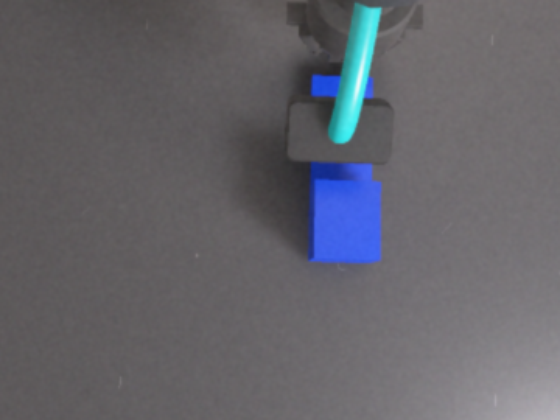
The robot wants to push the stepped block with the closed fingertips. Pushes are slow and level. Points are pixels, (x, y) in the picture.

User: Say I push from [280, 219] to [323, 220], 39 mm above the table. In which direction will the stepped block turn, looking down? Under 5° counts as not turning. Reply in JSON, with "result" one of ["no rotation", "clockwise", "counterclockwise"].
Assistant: {"result": "counterclockwise"}
